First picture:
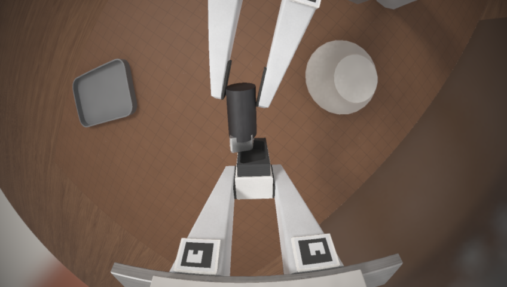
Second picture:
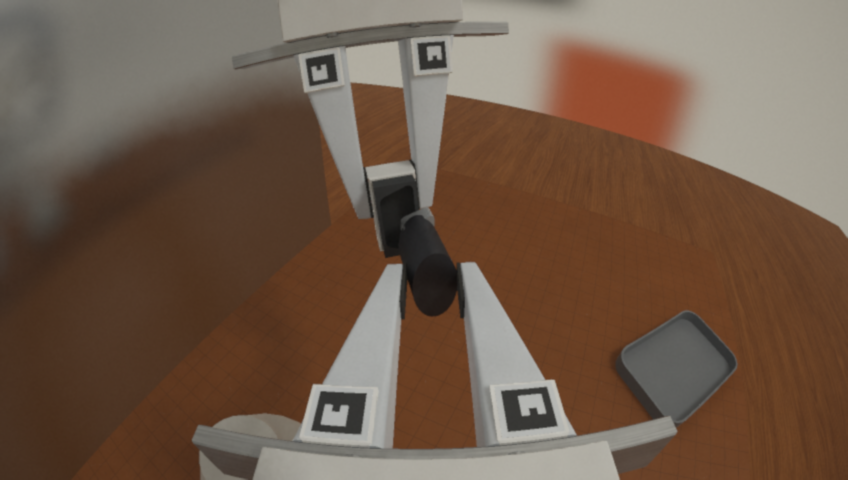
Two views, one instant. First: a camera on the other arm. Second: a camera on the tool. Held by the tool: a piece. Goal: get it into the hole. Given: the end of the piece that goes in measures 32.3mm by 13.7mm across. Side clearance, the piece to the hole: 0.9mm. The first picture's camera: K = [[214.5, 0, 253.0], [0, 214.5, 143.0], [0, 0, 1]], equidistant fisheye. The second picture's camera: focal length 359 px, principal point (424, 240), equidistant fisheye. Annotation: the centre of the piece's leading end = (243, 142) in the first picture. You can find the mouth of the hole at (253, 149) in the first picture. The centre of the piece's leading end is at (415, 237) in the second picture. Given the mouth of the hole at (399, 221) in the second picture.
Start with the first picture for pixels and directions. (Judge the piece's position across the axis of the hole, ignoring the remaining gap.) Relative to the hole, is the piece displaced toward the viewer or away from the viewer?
Away from the viewer
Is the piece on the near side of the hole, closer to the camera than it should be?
No
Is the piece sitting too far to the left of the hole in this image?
Yes
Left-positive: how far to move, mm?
-6 mm
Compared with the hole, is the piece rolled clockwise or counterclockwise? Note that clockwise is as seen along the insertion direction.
clockwise
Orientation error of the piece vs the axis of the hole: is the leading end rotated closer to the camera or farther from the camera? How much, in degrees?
0°
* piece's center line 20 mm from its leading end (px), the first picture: (242, 113)
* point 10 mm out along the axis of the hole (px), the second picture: (403, 232)
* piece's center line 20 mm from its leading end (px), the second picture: (425, 261)
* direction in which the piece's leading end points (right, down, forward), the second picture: [-0.23, -0.51, 0.83]
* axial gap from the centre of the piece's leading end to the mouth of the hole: 1 mm
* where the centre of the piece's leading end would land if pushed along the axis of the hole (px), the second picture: (414, 237)
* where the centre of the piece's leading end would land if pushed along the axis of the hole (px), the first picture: (243, 143)
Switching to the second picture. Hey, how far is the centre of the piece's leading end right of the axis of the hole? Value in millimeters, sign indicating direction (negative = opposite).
4
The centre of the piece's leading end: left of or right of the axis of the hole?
right
